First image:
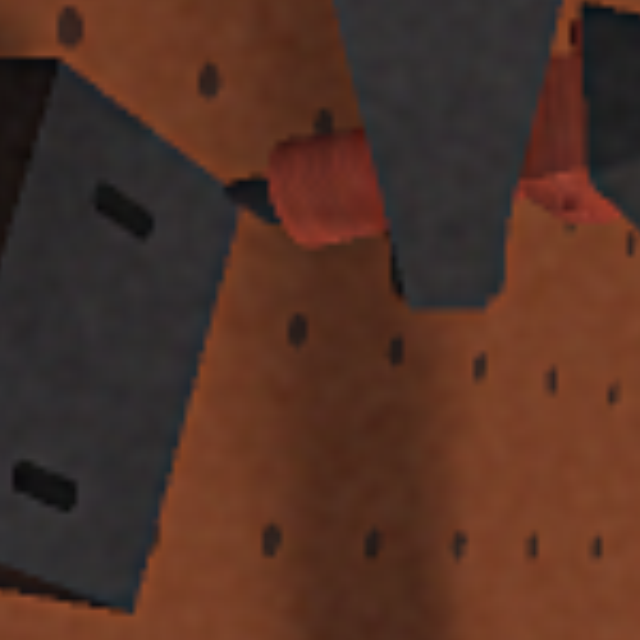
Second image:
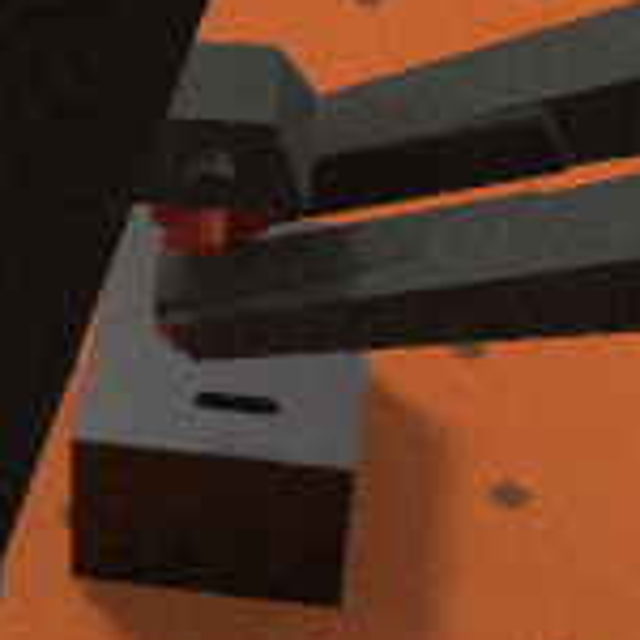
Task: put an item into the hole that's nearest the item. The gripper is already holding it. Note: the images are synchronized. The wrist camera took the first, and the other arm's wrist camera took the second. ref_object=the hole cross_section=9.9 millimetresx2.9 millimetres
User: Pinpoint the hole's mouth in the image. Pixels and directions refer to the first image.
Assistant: [123, 211]
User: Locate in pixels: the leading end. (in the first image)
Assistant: [248, 203]
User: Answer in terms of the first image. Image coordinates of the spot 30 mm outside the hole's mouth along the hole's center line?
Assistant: [407, 230]
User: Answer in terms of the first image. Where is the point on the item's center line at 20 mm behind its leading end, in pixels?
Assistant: [445, 165]
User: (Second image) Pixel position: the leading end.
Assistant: [207, 347]
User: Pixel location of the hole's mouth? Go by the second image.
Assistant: [236, 403]
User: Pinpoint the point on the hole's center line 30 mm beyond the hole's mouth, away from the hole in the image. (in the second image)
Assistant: [249, 204]
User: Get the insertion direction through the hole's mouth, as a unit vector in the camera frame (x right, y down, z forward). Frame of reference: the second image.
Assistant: [0.04, 0.74, 0.67]
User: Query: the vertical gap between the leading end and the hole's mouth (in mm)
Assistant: 11
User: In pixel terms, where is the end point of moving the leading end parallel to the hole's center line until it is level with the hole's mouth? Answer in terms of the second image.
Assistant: [204, 416]
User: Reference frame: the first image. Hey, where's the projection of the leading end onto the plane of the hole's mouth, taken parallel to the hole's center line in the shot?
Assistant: [151, 197]
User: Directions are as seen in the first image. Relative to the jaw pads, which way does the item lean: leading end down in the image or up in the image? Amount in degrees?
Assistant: 0°
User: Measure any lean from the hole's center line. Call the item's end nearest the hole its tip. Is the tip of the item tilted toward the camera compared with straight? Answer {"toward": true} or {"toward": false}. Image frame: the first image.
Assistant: {"toward": true}
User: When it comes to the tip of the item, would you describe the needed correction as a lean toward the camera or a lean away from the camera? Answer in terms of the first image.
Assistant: Away
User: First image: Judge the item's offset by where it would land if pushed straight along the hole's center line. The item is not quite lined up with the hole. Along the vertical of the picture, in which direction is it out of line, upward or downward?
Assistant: Upward
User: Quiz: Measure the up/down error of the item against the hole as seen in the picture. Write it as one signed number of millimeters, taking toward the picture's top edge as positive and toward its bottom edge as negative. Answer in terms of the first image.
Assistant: +1 mm
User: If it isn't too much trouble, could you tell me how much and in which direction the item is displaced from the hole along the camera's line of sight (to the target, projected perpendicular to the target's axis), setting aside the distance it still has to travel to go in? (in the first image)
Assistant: 4 mm away from the camera
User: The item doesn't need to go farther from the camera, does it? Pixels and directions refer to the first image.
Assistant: No, it doesn't.
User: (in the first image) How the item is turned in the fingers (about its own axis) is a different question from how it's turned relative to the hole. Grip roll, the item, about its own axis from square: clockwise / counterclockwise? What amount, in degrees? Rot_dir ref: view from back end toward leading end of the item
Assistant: 2° counterclockwise
